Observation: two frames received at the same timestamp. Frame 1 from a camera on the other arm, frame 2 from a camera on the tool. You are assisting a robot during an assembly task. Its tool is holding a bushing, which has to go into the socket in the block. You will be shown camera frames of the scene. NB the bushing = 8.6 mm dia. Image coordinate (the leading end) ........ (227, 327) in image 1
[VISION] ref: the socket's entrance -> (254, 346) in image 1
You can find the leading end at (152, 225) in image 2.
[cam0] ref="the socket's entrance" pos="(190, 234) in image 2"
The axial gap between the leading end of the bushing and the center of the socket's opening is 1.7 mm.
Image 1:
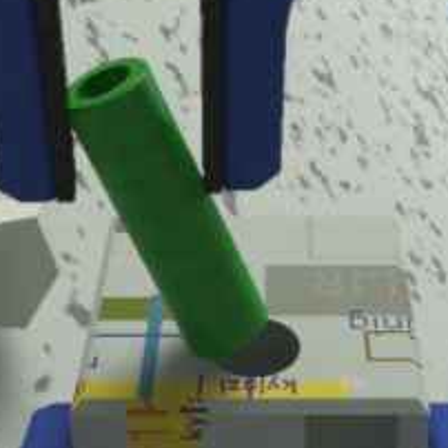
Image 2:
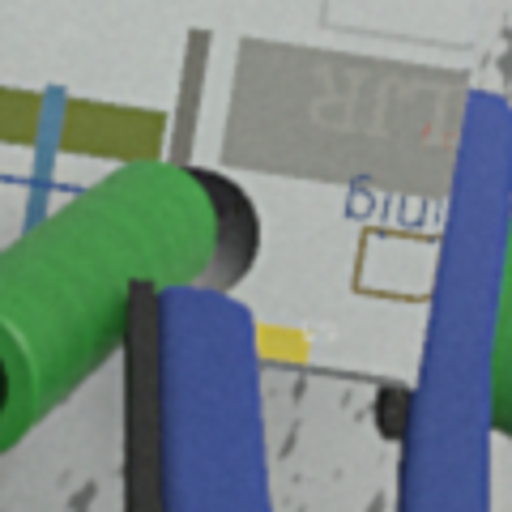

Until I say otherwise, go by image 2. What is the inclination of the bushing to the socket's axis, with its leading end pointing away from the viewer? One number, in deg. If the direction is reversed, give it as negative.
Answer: 5
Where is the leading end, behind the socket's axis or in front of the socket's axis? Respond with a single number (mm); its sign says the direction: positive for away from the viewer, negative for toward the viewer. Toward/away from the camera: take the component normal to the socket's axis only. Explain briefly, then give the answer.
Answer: Image 2: leading end at (152, 225), socket at (190, 234)
Image 1: leading end at (227, 327), socket at (254, 346)
Let g be the gap along the axis, d the offset away from image 2's camera, and s the offset to the right in image 2
s ≈ -2.4 mm
In image 2 it looks -0.8 mm out along the axis: 0.35 g + 0.94 d + 0.02 s = -0.8
In image 1 it looks 1.9 mm out along the axis: 0.78 g - 0.62 d + 0.14 s = 1.9
Solving: g = 1.7 mm, d = -1.4 mm
So: -1.4
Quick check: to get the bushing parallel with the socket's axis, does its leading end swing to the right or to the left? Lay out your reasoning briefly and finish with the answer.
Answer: Leading end at (152, 225)
20 mm back along its center line: (31, 324)
If it were straight, that would be at (160, 352)
The difference has a component of 127.1 px to the left
At about 17.8 px/mm, that's 127.1 / 17.8 = 7.1 mm
Its tail end leans asin(7.1 / 20) = 21° that way, so its leading end points to the right
So: left
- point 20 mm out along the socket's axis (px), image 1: (253, 172)
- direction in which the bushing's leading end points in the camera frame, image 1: [0.37, 0.84, 0.39]
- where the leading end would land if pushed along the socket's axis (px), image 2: (152, 216)
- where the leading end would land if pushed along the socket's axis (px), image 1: (227, 341)
